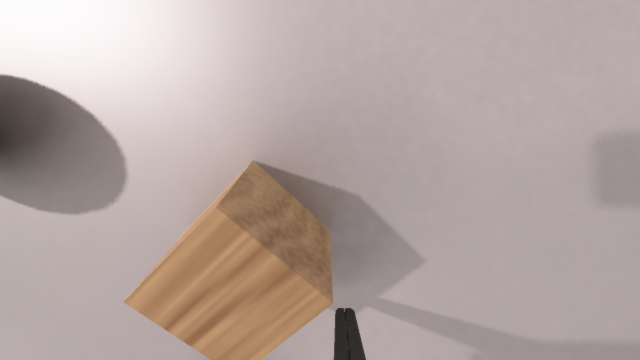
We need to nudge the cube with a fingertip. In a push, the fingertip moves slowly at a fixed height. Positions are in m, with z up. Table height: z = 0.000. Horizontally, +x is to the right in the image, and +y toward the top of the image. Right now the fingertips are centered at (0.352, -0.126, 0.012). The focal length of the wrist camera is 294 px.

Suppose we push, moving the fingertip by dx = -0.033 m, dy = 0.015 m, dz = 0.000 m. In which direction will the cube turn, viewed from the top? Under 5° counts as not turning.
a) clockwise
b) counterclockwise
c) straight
a
